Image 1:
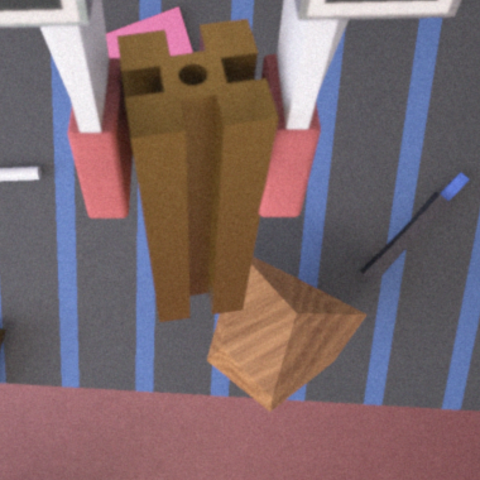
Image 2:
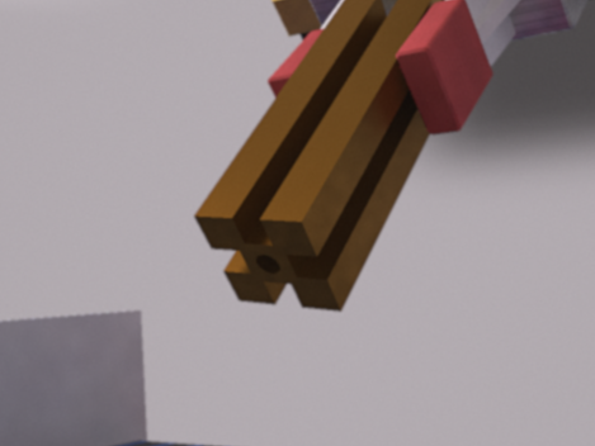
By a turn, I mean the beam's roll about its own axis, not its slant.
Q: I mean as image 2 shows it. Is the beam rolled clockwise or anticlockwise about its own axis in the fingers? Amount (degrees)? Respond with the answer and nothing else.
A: 9 degrees clockwise

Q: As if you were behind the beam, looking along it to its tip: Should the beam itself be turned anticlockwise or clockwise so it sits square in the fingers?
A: clockwise

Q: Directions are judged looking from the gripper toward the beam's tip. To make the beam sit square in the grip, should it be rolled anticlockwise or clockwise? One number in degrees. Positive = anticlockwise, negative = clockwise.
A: -9

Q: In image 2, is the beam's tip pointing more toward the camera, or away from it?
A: toward

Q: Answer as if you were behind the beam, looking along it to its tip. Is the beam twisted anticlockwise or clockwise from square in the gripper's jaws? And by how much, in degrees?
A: 9 degrees anticlockwise
